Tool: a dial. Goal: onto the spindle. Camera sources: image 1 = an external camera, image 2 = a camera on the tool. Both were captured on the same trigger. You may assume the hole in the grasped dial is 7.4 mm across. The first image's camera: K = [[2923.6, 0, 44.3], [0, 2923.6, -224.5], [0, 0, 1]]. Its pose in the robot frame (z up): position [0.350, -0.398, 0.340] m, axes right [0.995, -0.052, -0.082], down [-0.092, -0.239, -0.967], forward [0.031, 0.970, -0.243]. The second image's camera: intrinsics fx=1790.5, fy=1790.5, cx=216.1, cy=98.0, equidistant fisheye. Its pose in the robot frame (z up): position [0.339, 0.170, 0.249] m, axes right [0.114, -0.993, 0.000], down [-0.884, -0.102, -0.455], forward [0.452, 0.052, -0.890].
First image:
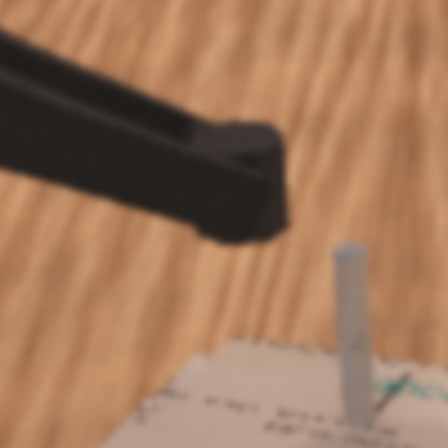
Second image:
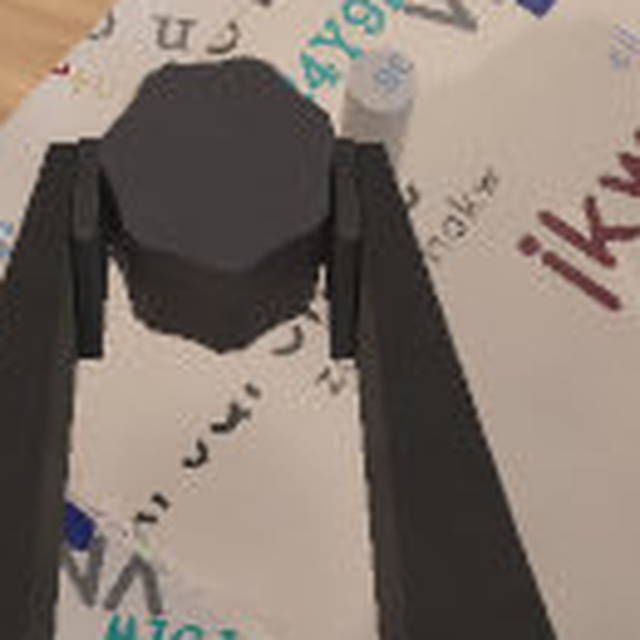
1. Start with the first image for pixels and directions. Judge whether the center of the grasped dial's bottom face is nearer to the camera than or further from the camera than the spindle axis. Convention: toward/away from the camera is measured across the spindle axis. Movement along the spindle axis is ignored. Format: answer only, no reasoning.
further
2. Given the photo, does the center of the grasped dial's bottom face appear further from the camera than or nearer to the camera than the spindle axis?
further
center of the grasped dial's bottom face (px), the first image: [242, 228]
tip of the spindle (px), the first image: [349, 249]
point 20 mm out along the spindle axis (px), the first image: [343, 159]
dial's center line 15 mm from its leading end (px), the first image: [238, 162]
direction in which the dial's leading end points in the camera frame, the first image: [0.08, 0.97, 0.25]
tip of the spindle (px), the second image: [382, 80]
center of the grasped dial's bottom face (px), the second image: [218, 253]
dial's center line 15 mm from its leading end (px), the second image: [219, 187]
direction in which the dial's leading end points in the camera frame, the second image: [-0.01, 0.46, 0.89]
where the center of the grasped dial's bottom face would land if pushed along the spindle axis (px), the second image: [218, 256]
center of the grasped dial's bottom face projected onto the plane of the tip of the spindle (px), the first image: [242, 232]
